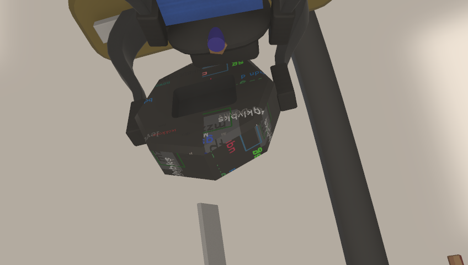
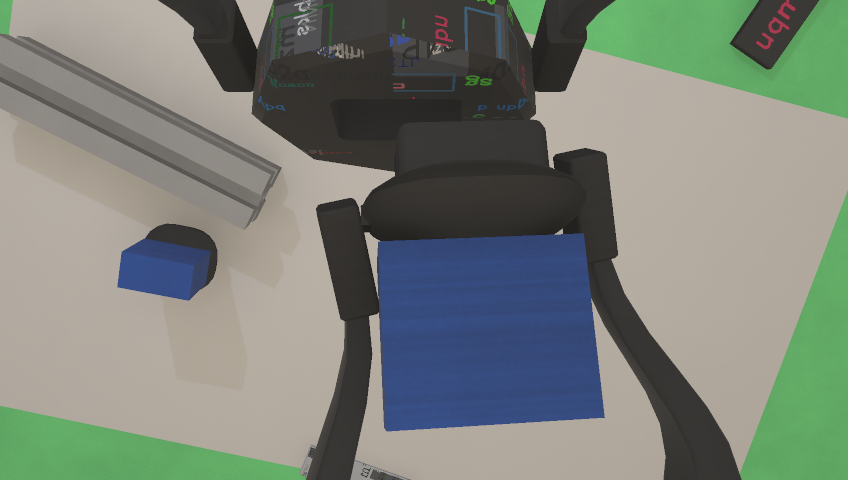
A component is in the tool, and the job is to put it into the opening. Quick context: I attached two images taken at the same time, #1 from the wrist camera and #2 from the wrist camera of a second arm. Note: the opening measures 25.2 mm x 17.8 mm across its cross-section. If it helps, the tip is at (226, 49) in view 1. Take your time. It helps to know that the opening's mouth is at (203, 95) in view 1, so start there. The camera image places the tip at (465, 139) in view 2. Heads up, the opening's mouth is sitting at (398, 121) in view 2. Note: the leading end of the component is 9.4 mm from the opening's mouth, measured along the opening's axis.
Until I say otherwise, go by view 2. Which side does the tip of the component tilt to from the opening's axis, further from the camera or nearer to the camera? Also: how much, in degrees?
nearer, 3.4°
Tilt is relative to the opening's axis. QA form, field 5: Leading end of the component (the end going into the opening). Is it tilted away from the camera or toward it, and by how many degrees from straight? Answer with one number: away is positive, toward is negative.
-3.4°
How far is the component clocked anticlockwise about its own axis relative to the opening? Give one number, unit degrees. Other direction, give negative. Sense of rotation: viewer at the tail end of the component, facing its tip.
-4.4
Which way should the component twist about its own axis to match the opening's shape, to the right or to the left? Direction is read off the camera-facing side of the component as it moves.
left
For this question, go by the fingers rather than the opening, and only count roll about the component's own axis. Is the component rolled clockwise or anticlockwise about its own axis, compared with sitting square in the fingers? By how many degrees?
clockwise, 0.1°
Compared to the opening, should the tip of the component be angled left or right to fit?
Right.
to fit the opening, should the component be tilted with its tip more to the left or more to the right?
right
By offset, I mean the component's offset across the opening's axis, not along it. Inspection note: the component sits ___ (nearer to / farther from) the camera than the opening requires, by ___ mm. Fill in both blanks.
Nearer to, 11.7 mm
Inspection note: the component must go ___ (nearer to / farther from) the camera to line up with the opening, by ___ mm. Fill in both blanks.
Farther from, 11.7 mm
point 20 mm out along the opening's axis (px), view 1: (185, 52)
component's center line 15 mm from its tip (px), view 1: (217, 15)
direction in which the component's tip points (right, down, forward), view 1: [0.19, 0.64, 0.74]
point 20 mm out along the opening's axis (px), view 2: (397, 217)
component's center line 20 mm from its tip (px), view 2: (474, 250)
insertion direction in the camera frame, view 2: [0.00, -0.96, 0.29]
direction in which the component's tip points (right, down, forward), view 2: [-0.06, -0.97, 0.23]
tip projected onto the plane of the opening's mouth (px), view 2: (464, 91)
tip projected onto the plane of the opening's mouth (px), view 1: (232, 69)
